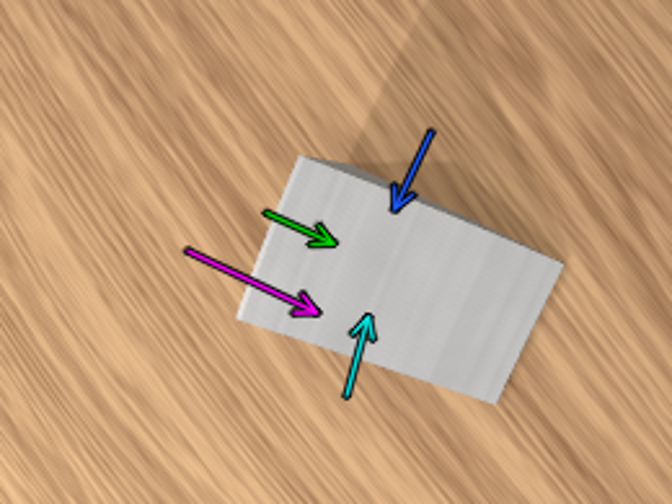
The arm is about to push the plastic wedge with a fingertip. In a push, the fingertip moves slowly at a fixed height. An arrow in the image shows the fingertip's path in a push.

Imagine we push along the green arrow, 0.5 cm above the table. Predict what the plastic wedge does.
It slides along with almost no turn.
